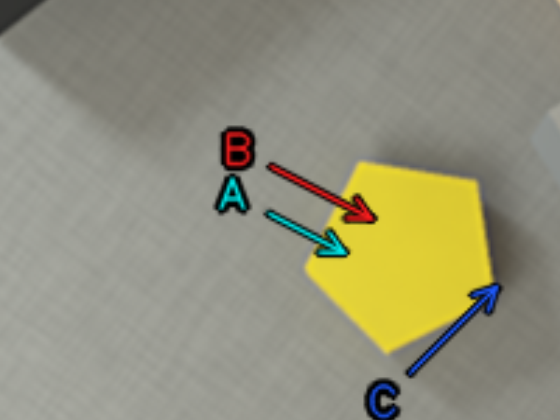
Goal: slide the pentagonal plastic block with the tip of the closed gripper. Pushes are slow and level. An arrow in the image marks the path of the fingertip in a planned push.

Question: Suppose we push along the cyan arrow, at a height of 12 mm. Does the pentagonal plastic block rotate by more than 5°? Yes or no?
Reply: Yes
